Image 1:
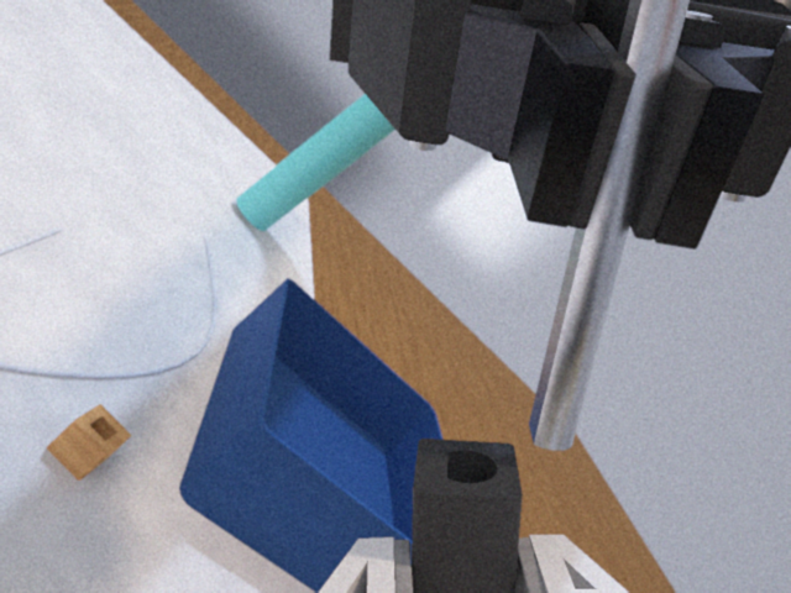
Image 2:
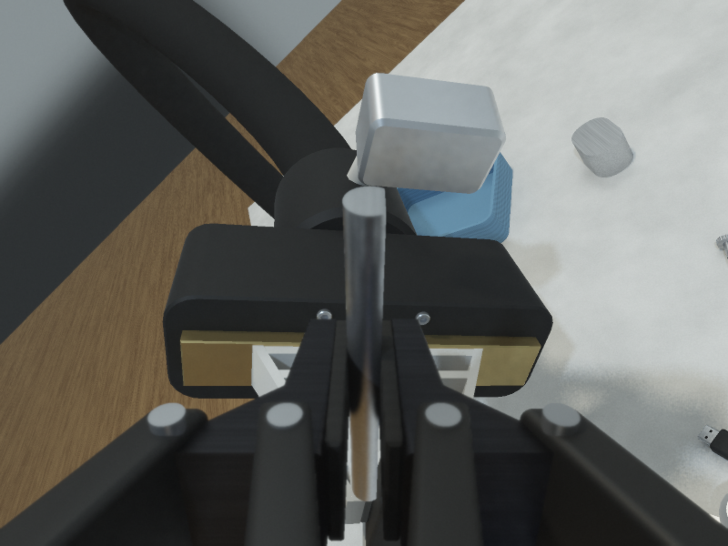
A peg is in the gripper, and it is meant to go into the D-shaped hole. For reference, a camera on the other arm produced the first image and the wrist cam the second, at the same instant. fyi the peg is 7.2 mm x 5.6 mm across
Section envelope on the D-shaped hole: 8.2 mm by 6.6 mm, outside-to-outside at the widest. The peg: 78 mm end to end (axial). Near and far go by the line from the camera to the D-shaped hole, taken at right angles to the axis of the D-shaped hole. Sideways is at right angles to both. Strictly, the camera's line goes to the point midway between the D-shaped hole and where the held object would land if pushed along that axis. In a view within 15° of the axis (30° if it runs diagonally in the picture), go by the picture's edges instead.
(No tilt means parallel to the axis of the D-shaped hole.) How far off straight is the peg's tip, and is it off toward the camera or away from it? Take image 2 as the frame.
4°, away from the camera
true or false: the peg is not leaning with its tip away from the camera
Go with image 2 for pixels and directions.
false
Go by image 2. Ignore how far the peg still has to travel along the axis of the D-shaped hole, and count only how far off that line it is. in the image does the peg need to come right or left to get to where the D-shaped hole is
right
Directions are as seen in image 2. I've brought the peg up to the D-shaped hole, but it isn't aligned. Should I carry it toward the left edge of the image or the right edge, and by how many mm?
The right edge, 9 mm
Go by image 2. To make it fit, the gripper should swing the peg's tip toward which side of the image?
Left
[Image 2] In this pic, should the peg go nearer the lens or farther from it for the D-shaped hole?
Farther
